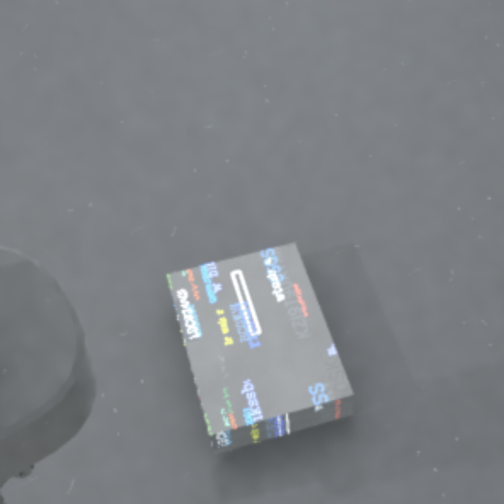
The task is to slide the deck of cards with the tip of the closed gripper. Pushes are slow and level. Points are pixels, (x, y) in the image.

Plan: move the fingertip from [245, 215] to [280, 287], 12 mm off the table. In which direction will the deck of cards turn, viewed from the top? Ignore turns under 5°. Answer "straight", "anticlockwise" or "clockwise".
clockwise
